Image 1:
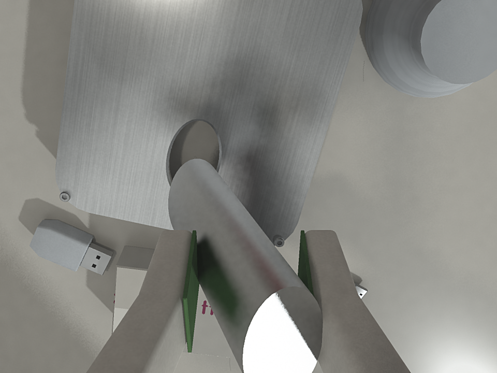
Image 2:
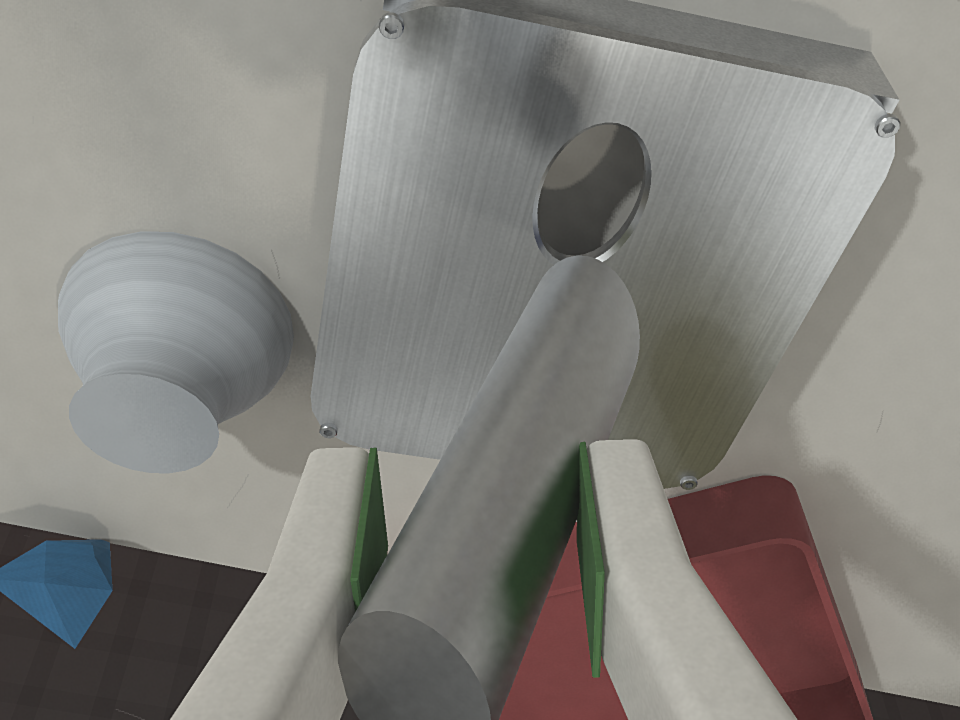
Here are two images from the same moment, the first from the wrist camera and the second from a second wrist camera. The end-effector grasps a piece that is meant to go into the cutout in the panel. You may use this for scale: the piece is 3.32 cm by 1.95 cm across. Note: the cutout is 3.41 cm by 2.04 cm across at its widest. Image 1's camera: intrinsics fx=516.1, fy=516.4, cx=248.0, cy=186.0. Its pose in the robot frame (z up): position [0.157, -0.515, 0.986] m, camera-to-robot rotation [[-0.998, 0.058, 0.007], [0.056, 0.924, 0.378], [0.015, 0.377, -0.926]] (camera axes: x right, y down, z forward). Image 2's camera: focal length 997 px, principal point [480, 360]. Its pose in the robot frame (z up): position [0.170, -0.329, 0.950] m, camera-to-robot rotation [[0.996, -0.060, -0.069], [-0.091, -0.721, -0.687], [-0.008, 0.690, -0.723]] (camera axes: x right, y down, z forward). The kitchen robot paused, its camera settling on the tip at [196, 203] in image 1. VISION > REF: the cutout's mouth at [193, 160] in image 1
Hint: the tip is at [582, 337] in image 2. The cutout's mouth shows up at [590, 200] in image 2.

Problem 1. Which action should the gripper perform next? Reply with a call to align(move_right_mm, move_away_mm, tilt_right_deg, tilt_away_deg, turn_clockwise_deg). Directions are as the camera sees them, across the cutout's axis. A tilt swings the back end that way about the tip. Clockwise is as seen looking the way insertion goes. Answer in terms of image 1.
align(-4.5, 0.1, -20, 1, 14)
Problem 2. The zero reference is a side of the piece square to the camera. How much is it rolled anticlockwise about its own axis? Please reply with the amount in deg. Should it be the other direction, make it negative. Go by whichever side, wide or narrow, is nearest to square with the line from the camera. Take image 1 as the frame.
-25
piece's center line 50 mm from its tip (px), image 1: [248, 289]
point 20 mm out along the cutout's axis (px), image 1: [189, 178]
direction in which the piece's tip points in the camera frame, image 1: [-0.35, -0.41, 0.84]
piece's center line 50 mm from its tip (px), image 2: [480, 557]
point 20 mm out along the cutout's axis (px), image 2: [598, 262]
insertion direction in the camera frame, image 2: [0.01, -0.69, 0.72]
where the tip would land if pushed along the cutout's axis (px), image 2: [569, 197]
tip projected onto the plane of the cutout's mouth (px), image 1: [204, 162]
